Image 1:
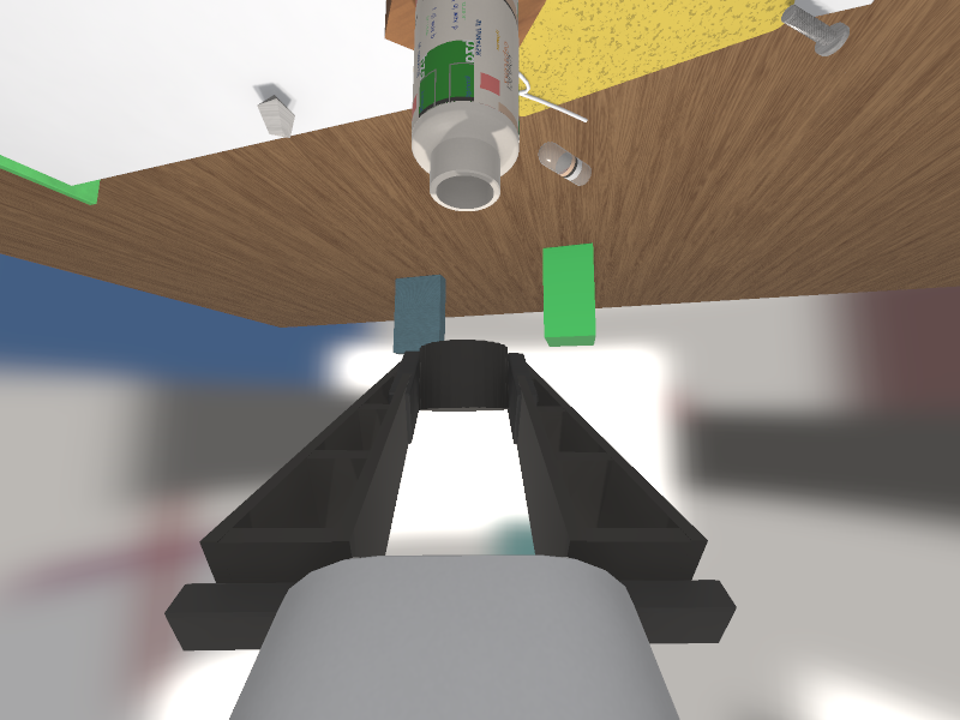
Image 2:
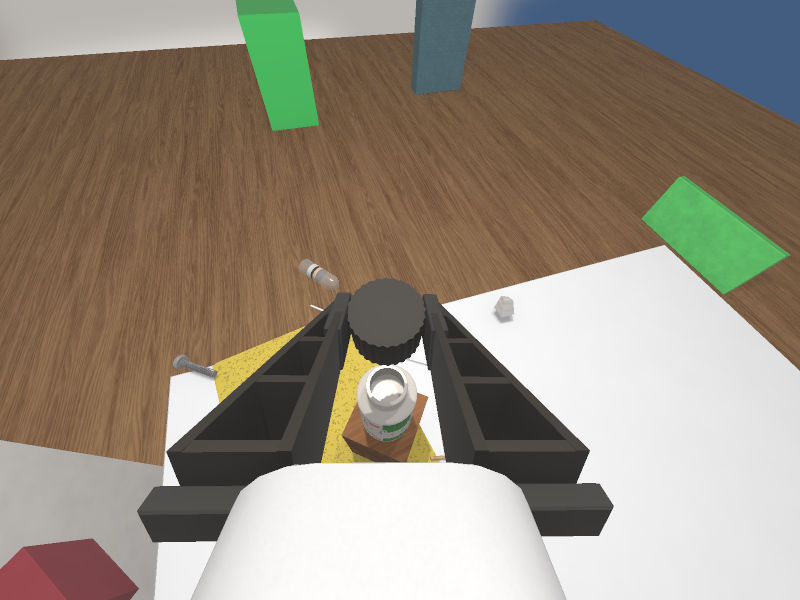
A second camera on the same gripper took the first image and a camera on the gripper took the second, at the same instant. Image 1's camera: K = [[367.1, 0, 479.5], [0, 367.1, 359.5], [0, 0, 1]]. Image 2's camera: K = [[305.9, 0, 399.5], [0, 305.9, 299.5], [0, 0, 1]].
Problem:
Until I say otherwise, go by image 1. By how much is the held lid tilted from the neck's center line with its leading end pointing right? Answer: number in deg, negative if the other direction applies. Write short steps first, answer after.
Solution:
Leading end at (463, 349)
20 mm back along its center line: (464, 397)
If it were straight, that would be at (463, 397)
The difference has a component of 0.8 px right
At about 2.44 px/mm, that's 0.8 / 2.44 = 0.3 mm
Its rear end leans asin(0.3 / 20) = 1° that way, so its leading end points left
Answer: -1
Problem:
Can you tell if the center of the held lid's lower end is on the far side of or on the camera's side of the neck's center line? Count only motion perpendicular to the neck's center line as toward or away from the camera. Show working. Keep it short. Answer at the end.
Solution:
Image 1: leading end at (463, 349), neck at (465, 193)
Image 2: leading end at (387, 332), neck at (387, 384)
Let g be the gap along the axis, d the offset away from image 1's camera, and s the offset to the right in image 1
s ≈ 0.4 mm
In image 1 it looks 59.3 mm out along the axis: 0.85 g + 0.52 d = 59.3
In image 2 it looks 26.6 mm out along the axis: 0.31 g + 0.95 d + 0.01 s = 26.6
Solving: g = 65.8 mm, d = 6.5 mm
Answer: Far side
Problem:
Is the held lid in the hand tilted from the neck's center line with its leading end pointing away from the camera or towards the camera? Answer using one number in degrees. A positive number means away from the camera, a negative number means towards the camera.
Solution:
3
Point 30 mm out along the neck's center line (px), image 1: (464, 261)
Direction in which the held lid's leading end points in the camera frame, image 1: [-0.01, -0.98, 0.18]
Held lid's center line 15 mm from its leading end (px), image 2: (386, 320)
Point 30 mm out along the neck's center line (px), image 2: (387, 368)
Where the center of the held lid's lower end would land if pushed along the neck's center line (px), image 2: (386, 375)
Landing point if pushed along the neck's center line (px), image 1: (465, 202)
